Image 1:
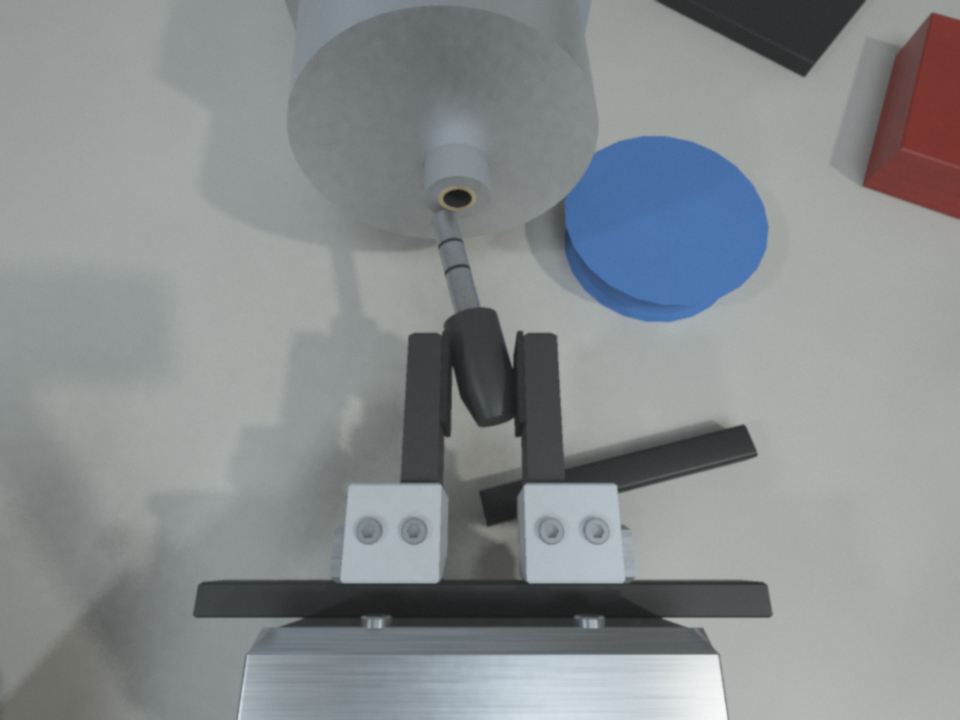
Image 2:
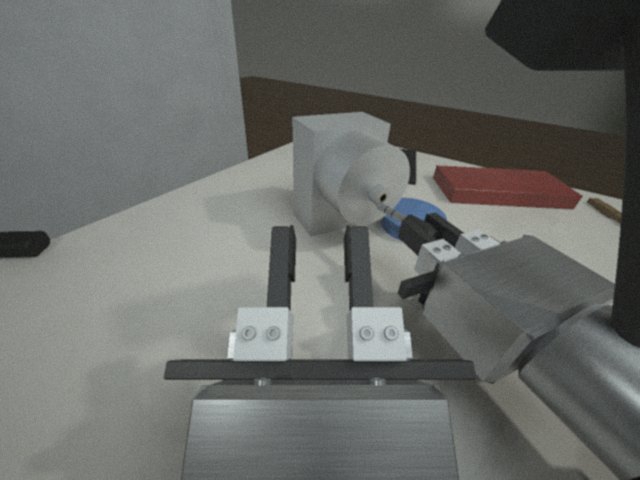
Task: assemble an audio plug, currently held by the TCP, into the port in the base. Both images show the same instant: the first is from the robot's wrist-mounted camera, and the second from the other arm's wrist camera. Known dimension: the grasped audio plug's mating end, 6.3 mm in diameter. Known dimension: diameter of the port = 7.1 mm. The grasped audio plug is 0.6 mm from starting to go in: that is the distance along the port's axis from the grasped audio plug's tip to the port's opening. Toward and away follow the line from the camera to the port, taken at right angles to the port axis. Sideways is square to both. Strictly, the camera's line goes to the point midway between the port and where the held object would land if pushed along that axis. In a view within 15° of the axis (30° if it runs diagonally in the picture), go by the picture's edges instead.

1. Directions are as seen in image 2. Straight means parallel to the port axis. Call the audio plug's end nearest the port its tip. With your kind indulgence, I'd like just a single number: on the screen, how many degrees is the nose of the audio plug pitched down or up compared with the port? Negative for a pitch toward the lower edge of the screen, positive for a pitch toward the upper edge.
-7.1°

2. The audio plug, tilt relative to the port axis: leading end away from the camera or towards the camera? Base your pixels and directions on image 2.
Towards

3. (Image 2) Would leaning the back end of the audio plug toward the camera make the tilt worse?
No
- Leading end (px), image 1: (443, 215)
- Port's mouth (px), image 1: (457, 198)
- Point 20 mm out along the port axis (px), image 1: (460, 271)
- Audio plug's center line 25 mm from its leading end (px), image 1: (465, 302)
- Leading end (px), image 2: (378, 205)
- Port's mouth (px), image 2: (383, 198)
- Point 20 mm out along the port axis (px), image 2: (398, 209)
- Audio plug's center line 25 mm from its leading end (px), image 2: (402, 218)
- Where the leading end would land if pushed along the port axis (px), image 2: (378, 204)
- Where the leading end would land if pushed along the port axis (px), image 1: (442, 213)

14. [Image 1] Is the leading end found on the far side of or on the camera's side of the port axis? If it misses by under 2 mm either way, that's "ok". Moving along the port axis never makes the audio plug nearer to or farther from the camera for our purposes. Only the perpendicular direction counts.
Far side

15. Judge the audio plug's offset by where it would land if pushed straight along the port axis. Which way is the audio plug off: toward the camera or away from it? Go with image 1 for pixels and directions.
Away from the camera, 5.8 mm.

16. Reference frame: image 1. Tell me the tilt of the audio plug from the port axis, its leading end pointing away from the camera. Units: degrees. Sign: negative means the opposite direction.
0.8
